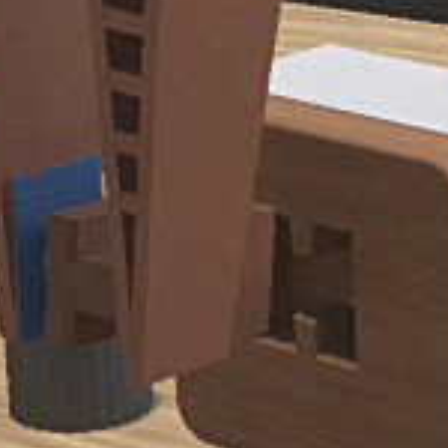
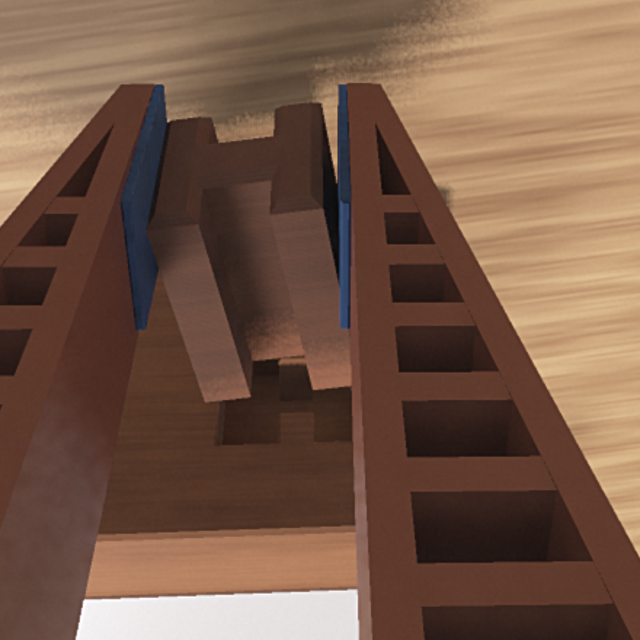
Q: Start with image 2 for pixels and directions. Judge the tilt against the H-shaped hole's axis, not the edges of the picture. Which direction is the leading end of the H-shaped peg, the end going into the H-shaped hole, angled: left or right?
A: right
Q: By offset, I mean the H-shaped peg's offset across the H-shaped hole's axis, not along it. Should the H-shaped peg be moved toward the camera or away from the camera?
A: away from the camera
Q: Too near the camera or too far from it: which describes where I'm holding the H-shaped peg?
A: Too near the camera.
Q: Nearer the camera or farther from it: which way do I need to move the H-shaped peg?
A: Farther from it.
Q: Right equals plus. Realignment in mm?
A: 1 mm
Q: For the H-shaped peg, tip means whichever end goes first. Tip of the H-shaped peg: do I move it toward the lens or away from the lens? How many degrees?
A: Toward the lens, 7°
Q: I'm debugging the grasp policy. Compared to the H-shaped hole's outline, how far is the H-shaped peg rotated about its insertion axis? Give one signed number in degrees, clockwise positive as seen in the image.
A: 2°
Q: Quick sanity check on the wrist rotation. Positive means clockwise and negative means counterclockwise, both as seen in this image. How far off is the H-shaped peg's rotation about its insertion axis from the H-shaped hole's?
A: 2°
